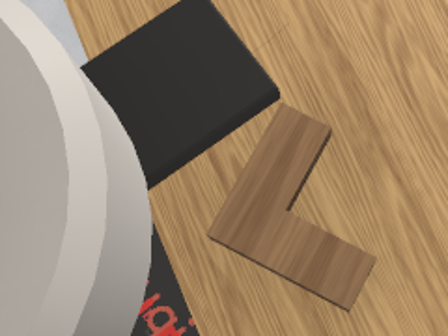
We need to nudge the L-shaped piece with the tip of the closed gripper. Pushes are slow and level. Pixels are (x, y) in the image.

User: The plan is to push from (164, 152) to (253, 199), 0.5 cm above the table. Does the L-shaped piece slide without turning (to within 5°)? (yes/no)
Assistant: yes
